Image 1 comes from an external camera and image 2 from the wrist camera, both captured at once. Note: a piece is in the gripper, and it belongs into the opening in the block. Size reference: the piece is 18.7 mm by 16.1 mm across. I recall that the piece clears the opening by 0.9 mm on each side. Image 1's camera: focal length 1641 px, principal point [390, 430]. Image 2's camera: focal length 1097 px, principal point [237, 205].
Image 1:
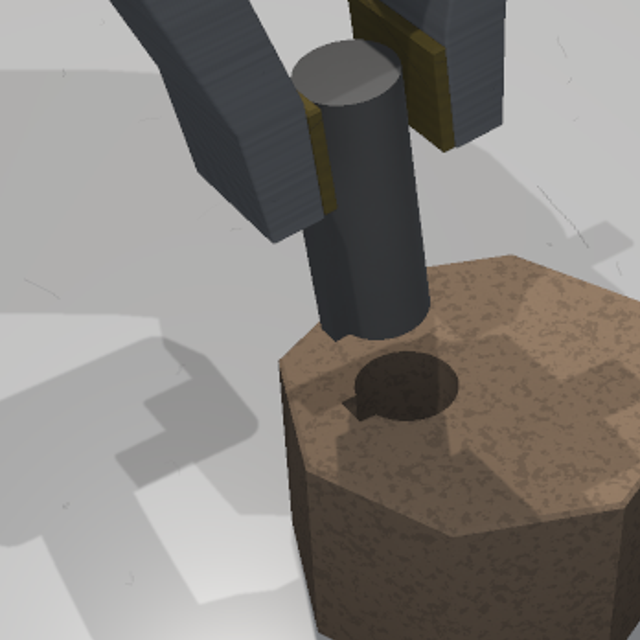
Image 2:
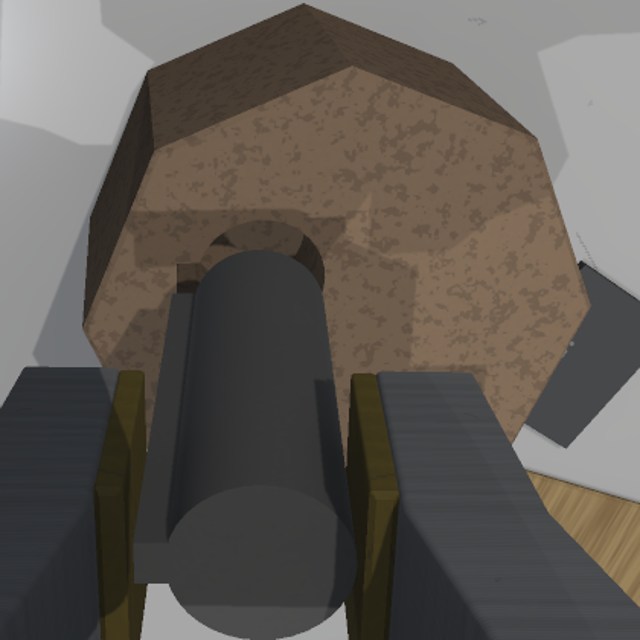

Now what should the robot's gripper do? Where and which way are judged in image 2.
Tilt the piece's back end 6° to the right, pivoting on its tip. Shift the piece 1.2 mm to the right and 4.2 mm away from the viewer. Then slide it straight in.

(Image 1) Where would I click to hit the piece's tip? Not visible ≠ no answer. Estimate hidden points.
[381, 306]

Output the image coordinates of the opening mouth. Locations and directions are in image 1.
[406, 385]

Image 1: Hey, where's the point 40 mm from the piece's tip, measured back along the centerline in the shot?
[351, 107]

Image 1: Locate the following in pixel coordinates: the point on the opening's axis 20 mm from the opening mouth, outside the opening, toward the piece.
[405, 293]

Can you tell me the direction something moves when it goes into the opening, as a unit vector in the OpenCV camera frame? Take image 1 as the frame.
[0.02, 0.73, 0.69]

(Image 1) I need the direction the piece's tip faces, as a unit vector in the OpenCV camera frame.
[0.11, 0.67, 0.73]

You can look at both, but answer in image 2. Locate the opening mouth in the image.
[260, 280]

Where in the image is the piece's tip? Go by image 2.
[258, 309]

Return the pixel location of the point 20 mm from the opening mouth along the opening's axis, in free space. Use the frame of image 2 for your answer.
[280, 351]

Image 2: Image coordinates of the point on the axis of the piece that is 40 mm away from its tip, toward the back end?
[260, 516]

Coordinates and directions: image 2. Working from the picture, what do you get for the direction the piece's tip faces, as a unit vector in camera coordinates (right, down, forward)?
[0.01, -0.37, 0.93]

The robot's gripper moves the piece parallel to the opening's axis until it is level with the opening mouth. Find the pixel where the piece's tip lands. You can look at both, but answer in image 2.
[245, 256]

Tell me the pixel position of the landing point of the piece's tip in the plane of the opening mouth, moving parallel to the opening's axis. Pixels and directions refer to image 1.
[383, 378]

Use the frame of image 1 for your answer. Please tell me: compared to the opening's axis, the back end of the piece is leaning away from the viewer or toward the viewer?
toward

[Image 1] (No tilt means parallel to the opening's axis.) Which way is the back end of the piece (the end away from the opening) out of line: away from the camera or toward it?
Toward it
